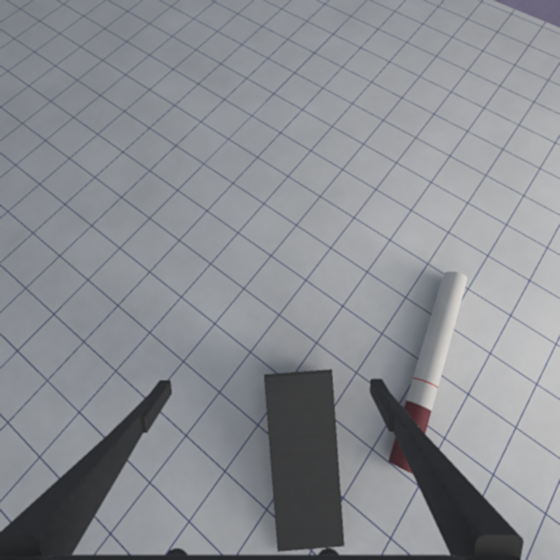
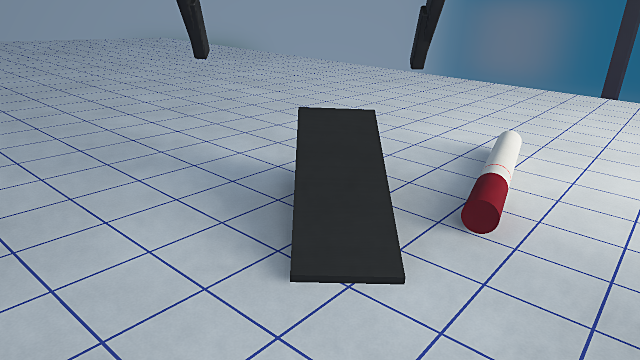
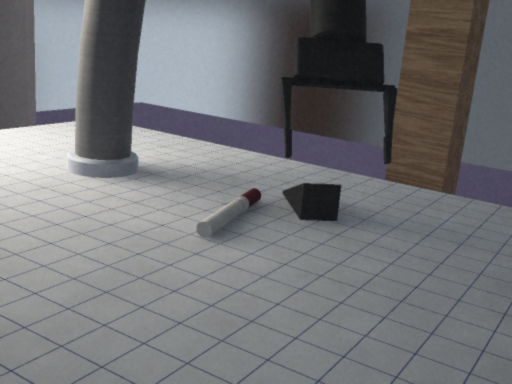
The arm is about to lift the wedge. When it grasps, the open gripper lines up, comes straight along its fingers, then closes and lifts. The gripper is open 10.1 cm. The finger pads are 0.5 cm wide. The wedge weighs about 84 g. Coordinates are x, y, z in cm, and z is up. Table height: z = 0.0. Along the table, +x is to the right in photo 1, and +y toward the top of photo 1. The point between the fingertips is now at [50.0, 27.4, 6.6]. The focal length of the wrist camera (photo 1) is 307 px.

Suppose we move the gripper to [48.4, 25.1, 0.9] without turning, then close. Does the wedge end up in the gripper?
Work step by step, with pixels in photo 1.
Open fingertips: [175, 422] and [327, 421]
Their height above the table: 0.9 cm
Way in: a finger hits the wedge at [333, 448].
Answer: No

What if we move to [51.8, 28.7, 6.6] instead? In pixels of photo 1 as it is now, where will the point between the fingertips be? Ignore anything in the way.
[304, 361]

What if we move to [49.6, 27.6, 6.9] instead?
[263, 382]

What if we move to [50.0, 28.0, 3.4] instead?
[272, 375]

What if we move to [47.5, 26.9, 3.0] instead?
[233, 394]

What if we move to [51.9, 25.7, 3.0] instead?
[304, 415]

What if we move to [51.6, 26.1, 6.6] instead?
[302, 415]

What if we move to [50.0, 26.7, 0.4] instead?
[274, 395]

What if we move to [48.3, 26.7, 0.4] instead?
[250, 395]
